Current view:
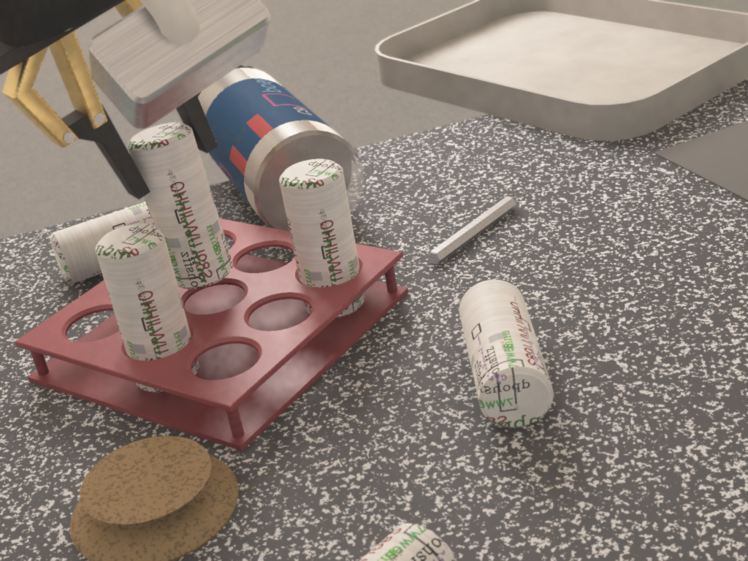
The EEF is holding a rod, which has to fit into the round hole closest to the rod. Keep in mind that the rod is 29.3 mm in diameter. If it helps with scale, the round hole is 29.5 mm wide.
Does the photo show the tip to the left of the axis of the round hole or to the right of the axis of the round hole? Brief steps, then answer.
Tip at x=204, y=275, round hole at x=213, y=295
Gap along the axis ≈ 9.3 mm
Pushed straight in, it lands at x=208, y=292
Its miss has a component of 4.7 px left
Scale that way ≈ 2.14 px/mm
Offset = 4.7 / 2.14 = 2.2 mm
So: Left
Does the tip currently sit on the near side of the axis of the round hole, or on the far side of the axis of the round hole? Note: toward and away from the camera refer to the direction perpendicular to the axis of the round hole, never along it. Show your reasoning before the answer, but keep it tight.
Tip at x=204, y=275, round hole at x=213, y=295
Gap along the axis ≈ 9.3 mm
Pushed straight in, it lands at x=208, y=292
Its miss has a component of 4.3 px to the far side
Scale that way ≈ 1.02 px/mm
Offset = 4.3 / 1.02 = 4.2 mm
So: Far side
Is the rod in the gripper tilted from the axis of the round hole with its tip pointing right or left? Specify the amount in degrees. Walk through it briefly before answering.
Tip at x=204, y=275
50 mm back along its center line: x=172, y=178
If it were straight, that would be at x=179, y=179
The difference has a component of 6.3 px left
At about 2.26 px/mm, that's 6.3 / 2.26 = 2.8 mm
Its back end leans asin(2.8 / 50) = 3° that way, so its tip points right
So: 3 degrees right
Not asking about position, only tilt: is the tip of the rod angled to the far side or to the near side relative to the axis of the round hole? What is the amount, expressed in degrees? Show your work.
Tip at x=204, y=275
50 mm back along its center line: x=172, y=178
If it were straight, that would be at x=179, y=179
The difference has a component of 3.2 px to the far side
At about 0.86 px/mm, that's 3.2 / 0.86 = 3.7 mm
Its back end leans asin(3.7 / 50) = 4° that way, so its tip points to the near side
So: 4 degrees to the near side
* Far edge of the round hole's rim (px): x=210, y=281
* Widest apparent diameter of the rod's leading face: 54 px
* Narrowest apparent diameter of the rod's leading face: 21 px
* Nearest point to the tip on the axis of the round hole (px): x=209, y=278
